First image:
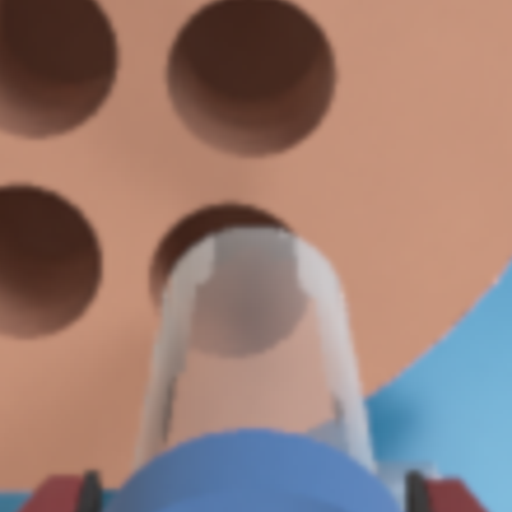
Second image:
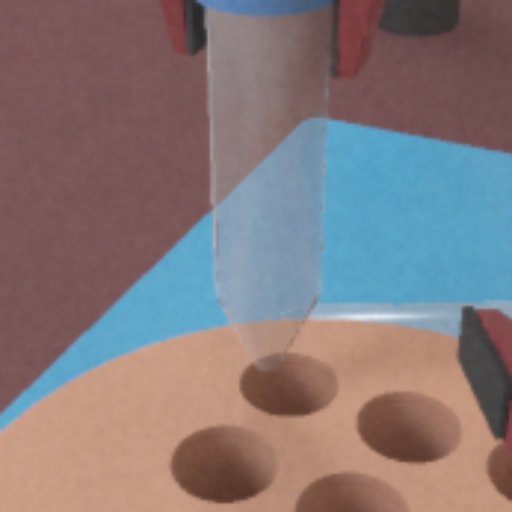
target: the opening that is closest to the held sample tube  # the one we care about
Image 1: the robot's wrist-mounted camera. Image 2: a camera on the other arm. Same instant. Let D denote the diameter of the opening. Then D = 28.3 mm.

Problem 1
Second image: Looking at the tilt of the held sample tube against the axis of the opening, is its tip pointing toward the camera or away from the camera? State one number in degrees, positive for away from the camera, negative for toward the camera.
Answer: 0.0

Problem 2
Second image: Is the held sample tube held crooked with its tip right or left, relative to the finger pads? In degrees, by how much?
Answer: 0.0°

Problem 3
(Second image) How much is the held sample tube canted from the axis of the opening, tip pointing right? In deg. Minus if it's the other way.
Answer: 0.0

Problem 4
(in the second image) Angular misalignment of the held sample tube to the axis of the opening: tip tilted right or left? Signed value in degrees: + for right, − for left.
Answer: 0.0

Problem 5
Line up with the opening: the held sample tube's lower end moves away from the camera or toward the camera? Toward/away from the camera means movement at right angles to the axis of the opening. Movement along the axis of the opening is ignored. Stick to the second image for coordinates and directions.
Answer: Away

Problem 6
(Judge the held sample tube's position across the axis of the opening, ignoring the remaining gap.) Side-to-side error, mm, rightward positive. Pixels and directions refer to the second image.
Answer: -6 mm
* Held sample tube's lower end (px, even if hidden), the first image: [253, 266]
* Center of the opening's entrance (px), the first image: [230, 282]
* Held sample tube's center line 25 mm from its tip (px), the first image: [253, 316]
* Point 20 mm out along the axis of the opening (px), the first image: [228, 320]
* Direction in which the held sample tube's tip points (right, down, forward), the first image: [0.01, -0.39, 0.92]
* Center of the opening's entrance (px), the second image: [288, 383]
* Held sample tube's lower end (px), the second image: [267, 363]
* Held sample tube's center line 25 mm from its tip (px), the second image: [267, 289]
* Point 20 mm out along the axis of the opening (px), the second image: [289, 327]
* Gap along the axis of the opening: 11 mm
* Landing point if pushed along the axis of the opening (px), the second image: [267, 392]
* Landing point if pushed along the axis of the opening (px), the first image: [253, 248]

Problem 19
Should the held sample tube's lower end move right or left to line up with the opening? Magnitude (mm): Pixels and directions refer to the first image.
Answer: 4 mm left
